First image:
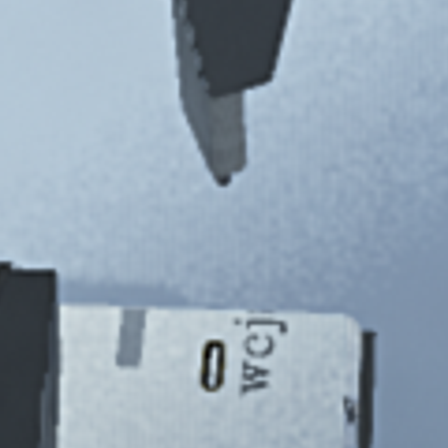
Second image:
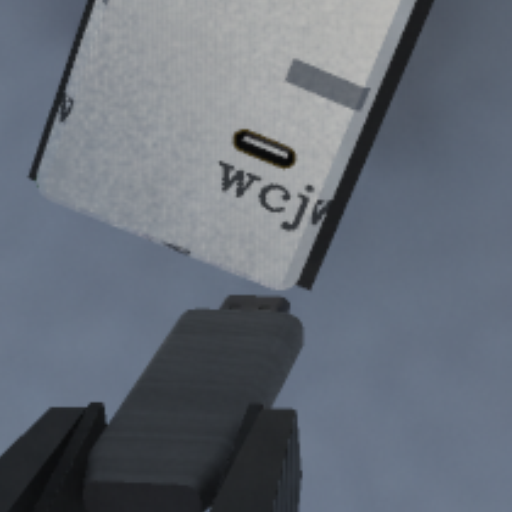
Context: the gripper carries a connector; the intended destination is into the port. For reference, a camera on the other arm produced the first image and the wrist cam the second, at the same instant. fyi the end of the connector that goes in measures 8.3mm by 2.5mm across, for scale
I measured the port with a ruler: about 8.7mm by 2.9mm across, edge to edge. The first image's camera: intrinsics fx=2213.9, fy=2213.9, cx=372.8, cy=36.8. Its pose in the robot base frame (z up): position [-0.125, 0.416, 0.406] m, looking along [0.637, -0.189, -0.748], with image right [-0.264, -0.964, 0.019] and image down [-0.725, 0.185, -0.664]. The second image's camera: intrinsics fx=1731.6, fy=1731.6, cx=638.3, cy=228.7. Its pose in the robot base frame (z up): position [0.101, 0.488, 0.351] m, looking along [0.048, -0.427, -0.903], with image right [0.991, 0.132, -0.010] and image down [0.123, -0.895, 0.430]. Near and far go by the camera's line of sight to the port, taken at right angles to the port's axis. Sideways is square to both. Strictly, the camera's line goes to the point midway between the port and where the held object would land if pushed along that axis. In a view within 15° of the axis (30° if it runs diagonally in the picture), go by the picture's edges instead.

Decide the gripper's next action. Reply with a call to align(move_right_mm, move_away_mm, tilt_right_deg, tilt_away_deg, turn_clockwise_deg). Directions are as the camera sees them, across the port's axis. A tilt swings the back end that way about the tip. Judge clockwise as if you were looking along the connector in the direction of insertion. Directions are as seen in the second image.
align(-8.0, -0.7, 3, 0, 24)
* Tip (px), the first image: [216, 164]
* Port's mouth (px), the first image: [213, 365]
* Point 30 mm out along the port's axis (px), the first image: [205, 247]
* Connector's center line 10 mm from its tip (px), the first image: [213, 122]
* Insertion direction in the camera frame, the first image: [-0.02, 0.66, 0.75]
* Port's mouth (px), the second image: [264, 149]
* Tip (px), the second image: [257, 303]
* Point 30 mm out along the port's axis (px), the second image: [216, 240]
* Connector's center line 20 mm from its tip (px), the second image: [212, 382]
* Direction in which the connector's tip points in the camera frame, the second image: [0.06, -0.40, 0.91]
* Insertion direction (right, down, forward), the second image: [0.01, -0.43, 0.90]
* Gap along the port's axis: 38.9 mm
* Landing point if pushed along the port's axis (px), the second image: [314, 177]
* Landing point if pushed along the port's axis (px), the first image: [224, 321]
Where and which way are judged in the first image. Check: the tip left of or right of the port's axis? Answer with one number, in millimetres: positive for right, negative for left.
2.2
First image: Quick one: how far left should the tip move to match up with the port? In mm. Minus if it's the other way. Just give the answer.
2.2
